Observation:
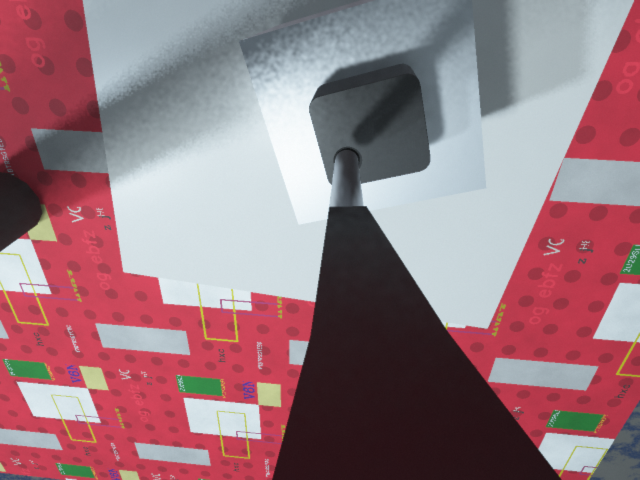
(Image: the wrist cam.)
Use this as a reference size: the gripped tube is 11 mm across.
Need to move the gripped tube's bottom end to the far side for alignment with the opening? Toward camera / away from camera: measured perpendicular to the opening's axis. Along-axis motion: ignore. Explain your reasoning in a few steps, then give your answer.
Tip at x=346, y=161, opening at x=347, y=160
Gap along the axis ≈ 23.8 mm
Pushed straight in, it lands at x=348, y=145
Its miss has a component of 15.0 px to the near side
Scale that way ≈ 1.84 px/mm
Offset = 15.0 / 1.84 = 8.2 mm
Answer: yes

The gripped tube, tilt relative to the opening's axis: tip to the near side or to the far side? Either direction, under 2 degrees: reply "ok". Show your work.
Tip at x=346, y=161
50 mm back along its center line: x=346, y=189
If it were straight, that would be at x=341, y=208
The difference has a component of 19.0 px to the near side
At about 2.48 px/mm, that's 19.0 / 2.48 = 7.7 mm
Its back end leans asin(7.7 / 50) = 9° that way, so its tip points to the far side
Answer: far side

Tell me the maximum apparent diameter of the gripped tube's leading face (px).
23 px

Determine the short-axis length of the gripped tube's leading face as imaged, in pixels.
23 px

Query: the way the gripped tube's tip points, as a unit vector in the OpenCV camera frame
[0.06, -0.38, 0.93]
